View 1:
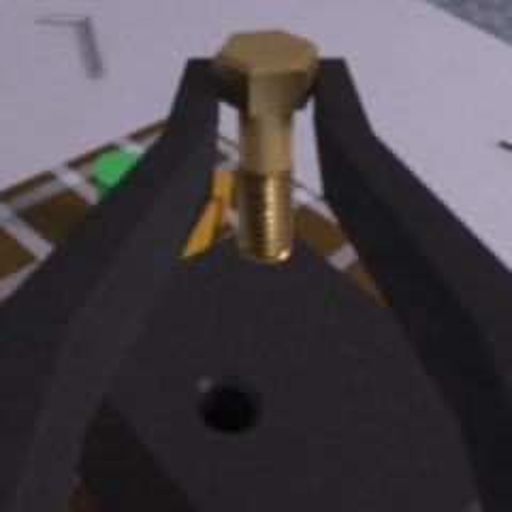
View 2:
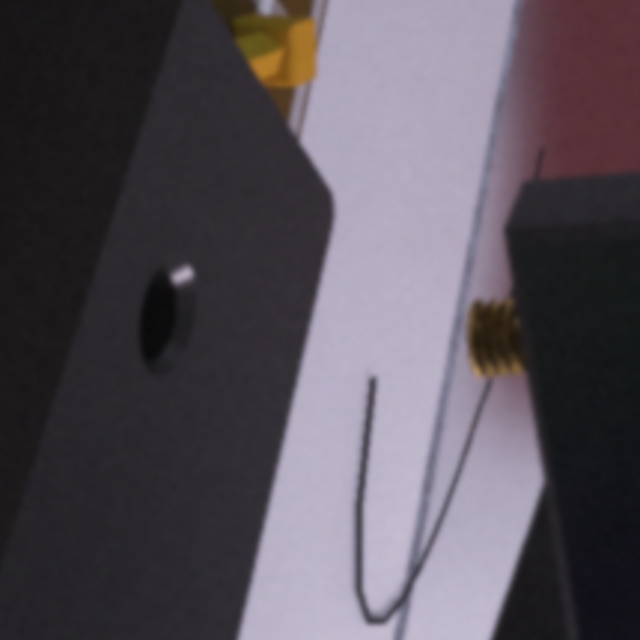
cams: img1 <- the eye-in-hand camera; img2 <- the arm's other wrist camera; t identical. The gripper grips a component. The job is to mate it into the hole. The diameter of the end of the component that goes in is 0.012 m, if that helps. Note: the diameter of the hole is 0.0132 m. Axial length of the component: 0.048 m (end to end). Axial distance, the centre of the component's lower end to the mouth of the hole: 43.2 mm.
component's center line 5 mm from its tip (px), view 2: [509, 336]
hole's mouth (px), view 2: [168, 316]
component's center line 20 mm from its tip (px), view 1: [265, 167]
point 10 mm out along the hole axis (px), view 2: [238, 321]
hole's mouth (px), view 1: [227, 402]

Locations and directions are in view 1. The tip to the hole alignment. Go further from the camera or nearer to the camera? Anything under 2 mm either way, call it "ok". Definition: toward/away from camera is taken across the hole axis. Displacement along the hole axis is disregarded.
nearer

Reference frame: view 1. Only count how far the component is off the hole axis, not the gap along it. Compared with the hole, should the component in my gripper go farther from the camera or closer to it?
It should go closer to the camera.

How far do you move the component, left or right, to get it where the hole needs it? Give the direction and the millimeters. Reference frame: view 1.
2 mm left
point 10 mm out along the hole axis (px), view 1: [233, 371]
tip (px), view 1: [265, 246]
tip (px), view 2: [475, 339]
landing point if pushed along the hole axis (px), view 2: [183, 317]

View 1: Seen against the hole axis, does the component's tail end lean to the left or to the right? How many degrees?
9 degrees left
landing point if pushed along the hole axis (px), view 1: [237, 389]

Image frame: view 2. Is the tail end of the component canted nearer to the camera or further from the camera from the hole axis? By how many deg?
2 degrees nearer
